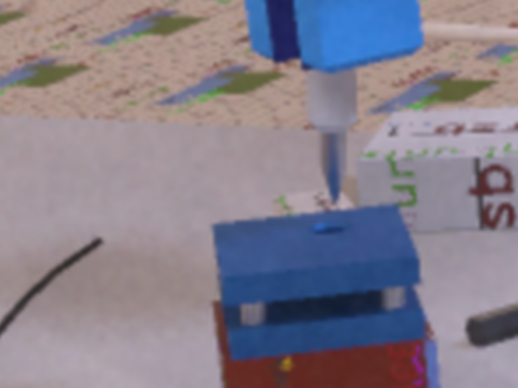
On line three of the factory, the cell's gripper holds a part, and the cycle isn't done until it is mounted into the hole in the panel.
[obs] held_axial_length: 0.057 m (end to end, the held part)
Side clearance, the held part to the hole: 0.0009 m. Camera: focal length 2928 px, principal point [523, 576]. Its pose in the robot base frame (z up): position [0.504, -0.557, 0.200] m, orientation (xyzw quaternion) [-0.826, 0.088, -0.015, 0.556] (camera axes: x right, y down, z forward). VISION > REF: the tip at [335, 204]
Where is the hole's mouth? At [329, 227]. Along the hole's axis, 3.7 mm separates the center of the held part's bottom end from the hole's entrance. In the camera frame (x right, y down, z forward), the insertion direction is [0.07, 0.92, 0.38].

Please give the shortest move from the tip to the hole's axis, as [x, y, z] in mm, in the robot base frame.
[-1.8, -3.6, 0.0]
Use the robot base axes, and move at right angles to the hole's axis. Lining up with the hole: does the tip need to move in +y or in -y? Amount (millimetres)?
Can't tell exactly from this view: somewhere between 7 mm -y and 4 mm +y. I'd look again from closer, or from another side.
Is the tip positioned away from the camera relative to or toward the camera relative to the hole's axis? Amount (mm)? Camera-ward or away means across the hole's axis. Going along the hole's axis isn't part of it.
Can't tell exactly from this view: probably between 4 mm toward and 8 mm away. A closer look or another angle would help.
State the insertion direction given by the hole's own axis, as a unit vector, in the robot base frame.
[0.00, 0.00, -1.00]
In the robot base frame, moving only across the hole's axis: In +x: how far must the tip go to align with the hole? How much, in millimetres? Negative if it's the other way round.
-2
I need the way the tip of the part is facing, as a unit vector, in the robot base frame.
[-0.06, 0.05, -1.00]
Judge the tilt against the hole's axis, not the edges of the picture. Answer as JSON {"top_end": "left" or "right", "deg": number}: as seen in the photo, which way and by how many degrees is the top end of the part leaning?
{"top_end": "right", "deg": 4}
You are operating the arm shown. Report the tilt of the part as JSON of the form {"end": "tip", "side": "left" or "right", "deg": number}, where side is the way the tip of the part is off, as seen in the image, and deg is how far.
{"end": "tip", "side": "left", "deg": 4}
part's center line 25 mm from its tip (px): [331, 84]
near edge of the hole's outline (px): [330, 232]
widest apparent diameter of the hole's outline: 36 px
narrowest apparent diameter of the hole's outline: 9 px
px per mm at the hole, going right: 4.9
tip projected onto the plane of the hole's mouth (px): [336, 222]
